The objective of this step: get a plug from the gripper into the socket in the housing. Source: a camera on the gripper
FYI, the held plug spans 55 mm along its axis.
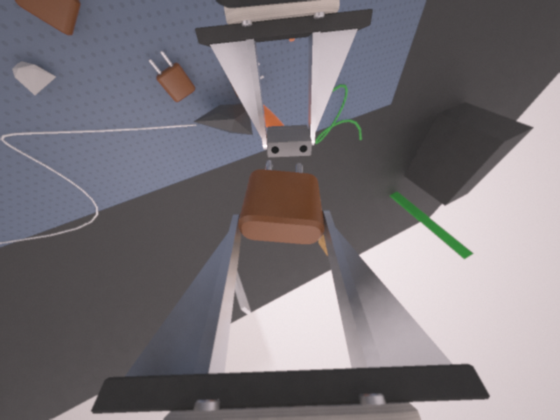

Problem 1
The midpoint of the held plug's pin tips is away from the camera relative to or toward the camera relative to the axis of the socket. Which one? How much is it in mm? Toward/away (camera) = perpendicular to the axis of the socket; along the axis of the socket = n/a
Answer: 3.7 mm away

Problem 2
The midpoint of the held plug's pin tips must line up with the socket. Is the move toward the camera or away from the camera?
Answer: Toward

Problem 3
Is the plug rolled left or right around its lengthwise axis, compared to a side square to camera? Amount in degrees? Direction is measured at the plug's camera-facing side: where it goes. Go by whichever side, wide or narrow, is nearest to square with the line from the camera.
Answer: 3° right

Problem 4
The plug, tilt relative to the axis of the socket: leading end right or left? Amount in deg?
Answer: 4° right

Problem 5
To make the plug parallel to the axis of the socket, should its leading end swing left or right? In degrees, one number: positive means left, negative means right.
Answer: 4

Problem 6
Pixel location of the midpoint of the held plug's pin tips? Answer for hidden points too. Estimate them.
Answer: [284, 164]

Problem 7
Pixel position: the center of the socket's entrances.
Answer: [289, 149]

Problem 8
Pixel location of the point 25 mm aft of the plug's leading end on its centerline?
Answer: [283, 189]

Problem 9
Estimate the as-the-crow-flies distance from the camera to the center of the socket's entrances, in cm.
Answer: 13.5 cm

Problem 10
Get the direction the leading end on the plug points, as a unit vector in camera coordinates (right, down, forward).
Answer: [0.05, -0.73, 0.68]

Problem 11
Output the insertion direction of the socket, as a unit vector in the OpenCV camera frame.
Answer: [-0.03, -0.72, 0.69]

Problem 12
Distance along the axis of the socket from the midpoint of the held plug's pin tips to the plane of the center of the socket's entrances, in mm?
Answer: 11.1 mm

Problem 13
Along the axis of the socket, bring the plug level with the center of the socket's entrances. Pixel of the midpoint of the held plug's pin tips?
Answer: [283, 155]

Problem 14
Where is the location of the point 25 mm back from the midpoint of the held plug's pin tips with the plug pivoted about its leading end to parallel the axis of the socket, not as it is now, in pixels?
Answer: [286, 189]
